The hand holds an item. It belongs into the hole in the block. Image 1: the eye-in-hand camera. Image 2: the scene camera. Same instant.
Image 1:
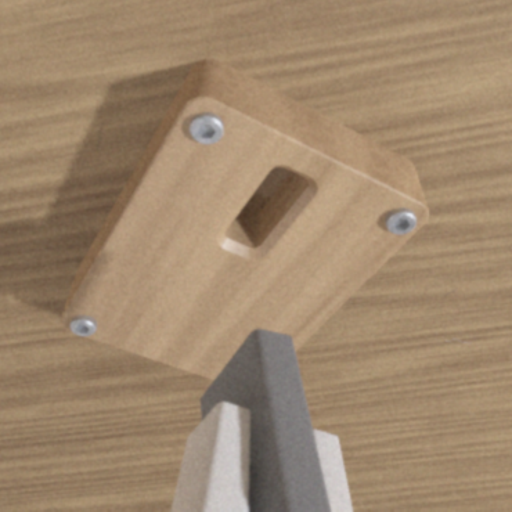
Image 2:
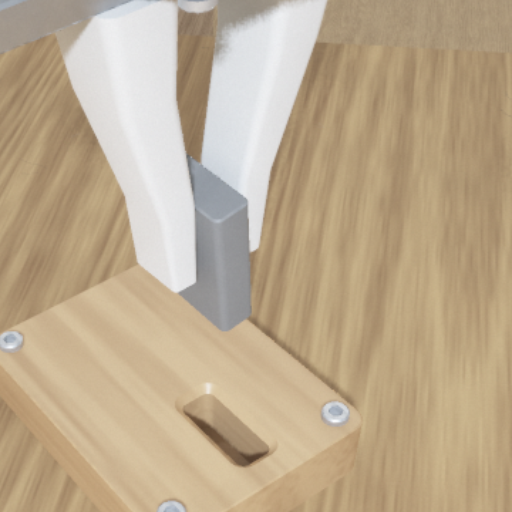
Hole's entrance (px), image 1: (265, 215)
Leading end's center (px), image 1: (244, 368)
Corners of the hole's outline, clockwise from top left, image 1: (275, 168), (312, 186), (256, 256), (221, 241)
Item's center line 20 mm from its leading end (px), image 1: (261, 487)
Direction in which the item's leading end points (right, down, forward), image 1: [-0.15, -0.61, 0.78]
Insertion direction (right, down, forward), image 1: [0.00, -0.61, 0.79]
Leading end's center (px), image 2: (204, 294)
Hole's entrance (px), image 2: (225, 423)
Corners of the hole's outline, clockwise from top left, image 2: (178, 403), (209, 385), (273, 444), (242, 464)
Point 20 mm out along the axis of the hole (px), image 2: (226, 359)
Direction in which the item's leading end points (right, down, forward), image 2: [0.13, 0.53, 0.84]
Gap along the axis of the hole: 32.5 mm
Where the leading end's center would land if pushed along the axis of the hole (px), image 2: (204, 404)
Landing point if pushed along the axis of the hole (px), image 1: (248, 237)

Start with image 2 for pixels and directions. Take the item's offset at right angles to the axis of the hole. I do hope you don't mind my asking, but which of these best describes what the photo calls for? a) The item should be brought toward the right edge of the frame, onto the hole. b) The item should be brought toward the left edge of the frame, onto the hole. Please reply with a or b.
a

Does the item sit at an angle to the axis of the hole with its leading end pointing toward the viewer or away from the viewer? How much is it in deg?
Away, 8 deg

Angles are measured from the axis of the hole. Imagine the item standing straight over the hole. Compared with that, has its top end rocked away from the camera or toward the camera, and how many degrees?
Toward the camera, 8 degrees.

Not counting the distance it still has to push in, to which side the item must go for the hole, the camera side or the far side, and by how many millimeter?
To the camera side, 5.7 mm.

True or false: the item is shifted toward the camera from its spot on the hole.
False

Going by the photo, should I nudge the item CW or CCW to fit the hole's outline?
Nudge it 2° CW.

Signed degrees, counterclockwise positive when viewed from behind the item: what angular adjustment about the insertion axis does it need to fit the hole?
-2

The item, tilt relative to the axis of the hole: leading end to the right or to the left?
Right

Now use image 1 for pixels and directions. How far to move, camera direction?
6.5 mm toward the camera.

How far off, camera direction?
6.5 mm too far from the camera.
